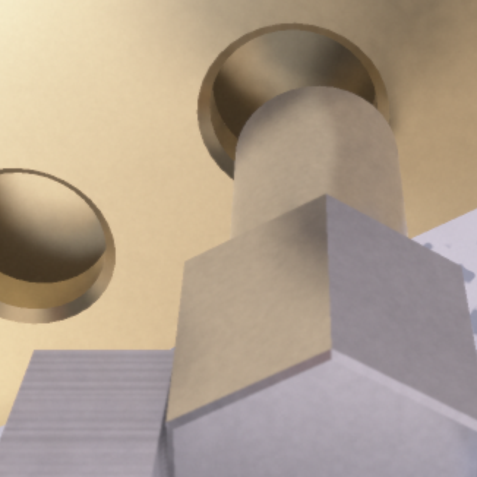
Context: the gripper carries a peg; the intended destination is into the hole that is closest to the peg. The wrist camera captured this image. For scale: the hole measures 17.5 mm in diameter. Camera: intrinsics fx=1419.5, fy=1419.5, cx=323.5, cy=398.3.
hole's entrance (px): (293, 115)
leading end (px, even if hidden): (316, 155)
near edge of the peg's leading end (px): (318, 92)
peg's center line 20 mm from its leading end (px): (319, 258)
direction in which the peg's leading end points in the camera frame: [-0.02, -0.61, 0.79]
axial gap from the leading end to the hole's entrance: 2.7 mm
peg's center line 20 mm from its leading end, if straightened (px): (316, 256)
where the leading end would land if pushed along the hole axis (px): (316, 143)

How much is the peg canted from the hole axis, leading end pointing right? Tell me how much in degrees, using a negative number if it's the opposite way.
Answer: -1

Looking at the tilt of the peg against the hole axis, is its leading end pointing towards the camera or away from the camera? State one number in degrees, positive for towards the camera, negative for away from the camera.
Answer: 1

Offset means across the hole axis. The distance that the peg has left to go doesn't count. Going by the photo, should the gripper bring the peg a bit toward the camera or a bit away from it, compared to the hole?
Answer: A bit toward the camera, 3.2 mm.

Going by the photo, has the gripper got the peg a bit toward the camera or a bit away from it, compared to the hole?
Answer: A bit away from the camera, 3.2 mm.
